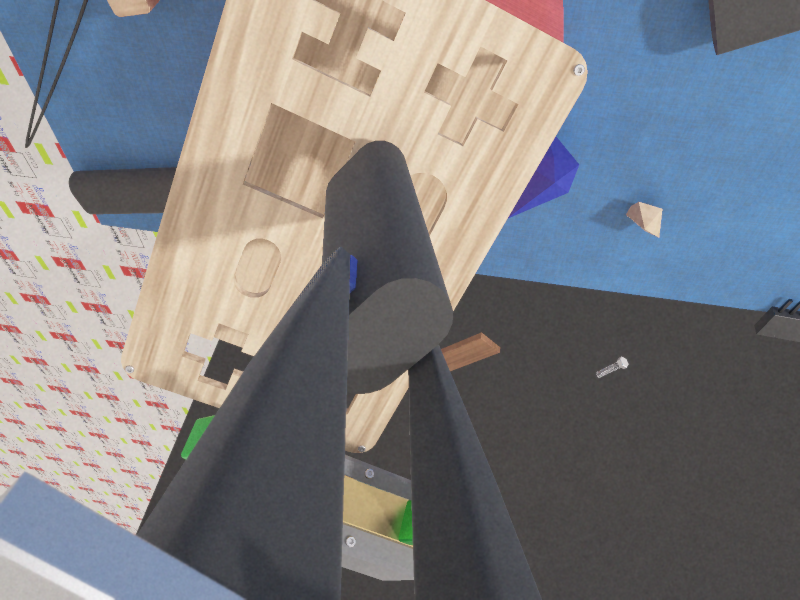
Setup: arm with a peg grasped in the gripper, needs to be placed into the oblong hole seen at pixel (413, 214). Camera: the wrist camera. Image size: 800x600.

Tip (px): (365, 180)
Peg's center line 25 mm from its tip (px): (368, 203)
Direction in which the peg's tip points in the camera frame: [-0.08, -0.51, 0.86]
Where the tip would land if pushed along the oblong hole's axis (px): (366, 175)
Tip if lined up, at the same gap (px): (413, 220)
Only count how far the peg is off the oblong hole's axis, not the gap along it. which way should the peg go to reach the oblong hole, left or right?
right
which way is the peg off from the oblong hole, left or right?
left
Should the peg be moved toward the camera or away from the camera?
away from the camera
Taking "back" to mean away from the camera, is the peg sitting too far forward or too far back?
too far forward
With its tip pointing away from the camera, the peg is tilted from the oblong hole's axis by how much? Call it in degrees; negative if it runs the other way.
-2
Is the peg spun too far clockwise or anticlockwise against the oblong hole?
clockwise
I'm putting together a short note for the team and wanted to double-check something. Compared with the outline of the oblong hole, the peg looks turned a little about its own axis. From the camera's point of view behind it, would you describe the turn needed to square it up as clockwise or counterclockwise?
Counterclockwise
